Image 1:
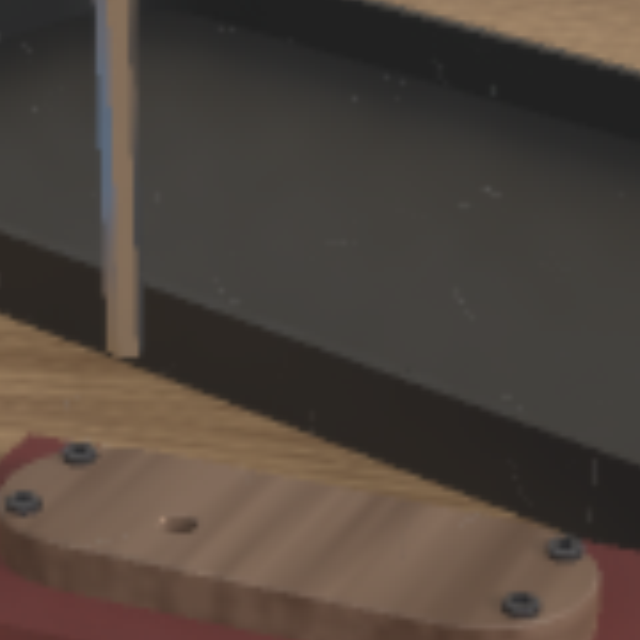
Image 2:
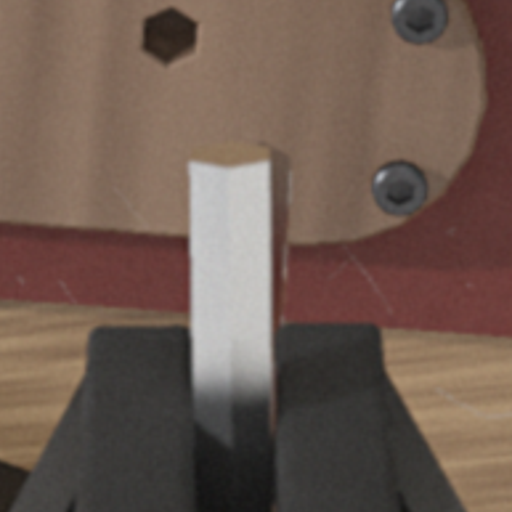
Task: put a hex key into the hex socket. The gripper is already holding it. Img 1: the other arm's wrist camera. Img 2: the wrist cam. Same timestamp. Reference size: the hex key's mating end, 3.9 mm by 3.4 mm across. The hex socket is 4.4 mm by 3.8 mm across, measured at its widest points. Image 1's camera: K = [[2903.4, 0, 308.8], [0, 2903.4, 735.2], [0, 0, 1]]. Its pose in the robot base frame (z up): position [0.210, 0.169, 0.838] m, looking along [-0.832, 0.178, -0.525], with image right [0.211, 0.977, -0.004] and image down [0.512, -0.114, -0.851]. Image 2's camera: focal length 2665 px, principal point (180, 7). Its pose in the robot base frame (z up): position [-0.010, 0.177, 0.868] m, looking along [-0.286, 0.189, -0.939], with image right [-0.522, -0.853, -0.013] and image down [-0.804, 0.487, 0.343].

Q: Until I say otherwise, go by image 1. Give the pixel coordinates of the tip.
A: (126, 351)

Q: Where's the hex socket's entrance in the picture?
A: (179, 524)

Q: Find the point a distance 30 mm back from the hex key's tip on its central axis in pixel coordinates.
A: (117, 85)

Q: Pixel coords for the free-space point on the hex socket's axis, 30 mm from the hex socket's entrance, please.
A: (170, 262)

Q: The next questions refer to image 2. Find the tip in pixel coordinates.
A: (263, 169)

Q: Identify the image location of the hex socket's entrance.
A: (170, 37)

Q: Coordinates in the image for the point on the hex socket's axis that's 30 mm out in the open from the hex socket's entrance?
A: (162, 215)

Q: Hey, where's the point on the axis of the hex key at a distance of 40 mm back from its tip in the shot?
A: (242, 428)

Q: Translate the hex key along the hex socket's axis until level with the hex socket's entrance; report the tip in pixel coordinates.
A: (259, 65)

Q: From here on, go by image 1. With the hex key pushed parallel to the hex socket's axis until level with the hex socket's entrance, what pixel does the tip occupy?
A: (132, 507)

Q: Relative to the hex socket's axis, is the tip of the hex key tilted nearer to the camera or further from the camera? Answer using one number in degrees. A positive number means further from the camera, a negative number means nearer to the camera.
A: 6

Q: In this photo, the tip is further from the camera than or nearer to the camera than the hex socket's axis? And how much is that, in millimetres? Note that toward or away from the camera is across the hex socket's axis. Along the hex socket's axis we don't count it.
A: further, 4 mm

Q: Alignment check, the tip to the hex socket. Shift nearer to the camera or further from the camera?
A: nearer

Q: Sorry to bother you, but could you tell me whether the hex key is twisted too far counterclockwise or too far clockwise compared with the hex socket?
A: Counterclockwise

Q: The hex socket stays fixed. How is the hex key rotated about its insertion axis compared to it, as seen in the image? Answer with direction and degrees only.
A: counterclockwise 6 degrees

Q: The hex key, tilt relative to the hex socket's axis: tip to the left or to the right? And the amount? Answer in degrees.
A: 0°
